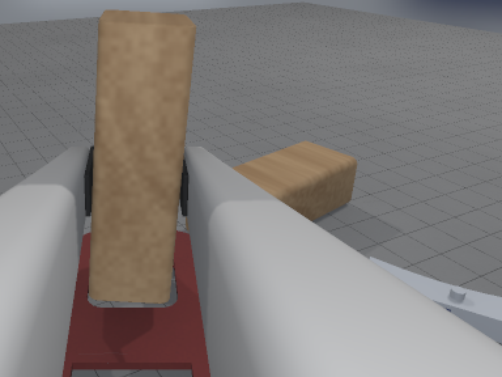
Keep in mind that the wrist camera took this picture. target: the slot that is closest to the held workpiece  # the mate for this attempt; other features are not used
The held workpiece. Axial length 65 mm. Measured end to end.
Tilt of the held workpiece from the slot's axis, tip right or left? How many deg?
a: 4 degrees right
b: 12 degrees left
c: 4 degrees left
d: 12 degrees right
c
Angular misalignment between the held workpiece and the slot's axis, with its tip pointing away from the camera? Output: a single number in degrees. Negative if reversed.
-3
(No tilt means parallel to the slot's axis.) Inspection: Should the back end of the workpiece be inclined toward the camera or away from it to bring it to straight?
The back end should be inclined 3° toward the camera.
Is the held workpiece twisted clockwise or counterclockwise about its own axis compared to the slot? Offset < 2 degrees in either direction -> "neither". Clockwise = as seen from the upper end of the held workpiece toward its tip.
neither
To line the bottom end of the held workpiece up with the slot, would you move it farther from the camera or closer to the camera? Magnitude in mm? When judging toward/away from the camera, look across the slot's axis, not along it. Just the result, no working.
farther, 7.3 mm
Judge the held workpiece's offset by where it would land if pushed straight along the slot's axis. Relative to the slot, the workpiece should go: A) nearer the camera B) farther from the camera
B
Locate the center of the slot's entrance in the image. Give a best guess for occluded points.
(132, 272)
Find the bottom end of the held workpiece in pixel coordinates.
(129, 272)
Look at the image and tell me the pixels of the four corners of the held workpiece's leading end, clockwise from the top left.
(95, 245), (164, 249), (170, 304), (87, 300)
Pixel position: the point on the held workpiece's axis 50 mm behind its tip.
(142, 84)
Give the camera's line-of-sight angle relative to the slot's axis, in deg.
54 degrees
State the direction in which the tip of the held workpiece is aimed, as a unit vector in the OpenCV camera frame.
[-0.06, 0.94, 0.34]
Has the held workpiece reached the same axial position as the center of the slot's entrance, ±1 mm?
no
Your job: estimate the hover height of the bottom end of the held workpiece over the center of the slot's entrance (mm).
5.2 mm
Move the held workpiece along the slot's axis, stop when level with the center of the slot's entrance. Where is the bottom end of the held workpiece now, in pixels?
(129, 289)
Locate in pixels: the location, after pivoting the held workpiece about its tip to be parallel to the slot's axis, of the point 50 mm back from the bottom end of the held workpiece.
(128, 86)
